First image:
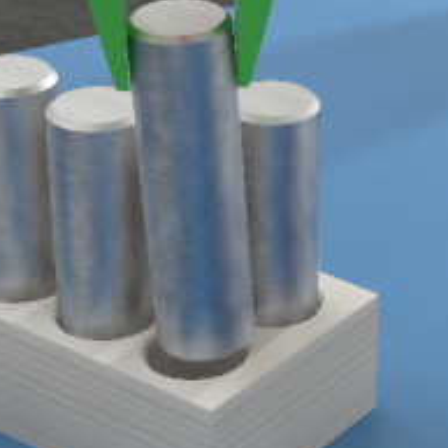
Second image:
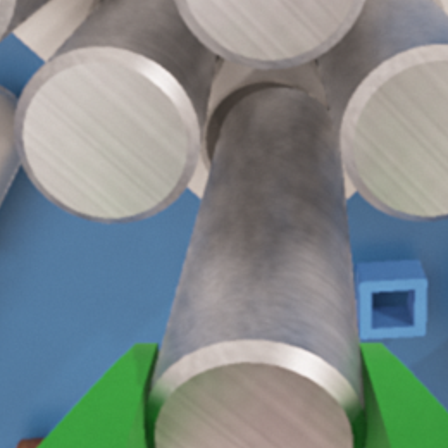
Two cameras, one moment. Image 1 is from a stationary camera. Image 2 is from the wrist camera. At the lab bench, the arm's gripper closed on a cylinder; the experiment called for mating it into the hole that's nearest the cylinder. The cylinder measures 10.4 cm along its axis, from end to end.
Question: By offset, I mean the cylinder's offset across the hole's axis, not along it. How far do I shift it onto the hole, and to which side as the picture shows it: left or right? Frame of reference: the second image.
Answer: 3.1 mm to the left
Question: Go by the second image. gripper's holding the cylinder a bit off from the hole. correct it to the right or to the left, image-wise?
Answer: to the left
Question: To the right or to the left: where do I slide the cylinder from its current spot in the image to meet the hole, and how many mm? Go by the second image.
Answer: To the left, 3.1 mm
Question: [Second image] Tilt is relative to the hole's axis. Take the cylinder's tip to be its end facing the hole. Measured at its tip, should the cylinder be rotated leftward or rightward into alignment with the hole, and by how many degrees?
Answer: Leftward, 3°
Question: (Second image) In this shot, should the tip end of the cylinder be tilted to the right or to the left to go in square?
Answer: It should be tilted to the left.
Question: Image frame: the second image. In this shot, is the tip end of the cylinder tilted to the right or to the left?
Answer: It's tilted to the right.
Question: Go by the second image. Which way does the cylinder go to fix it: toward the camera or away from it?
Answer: Away from the camera, 0.9 mm.
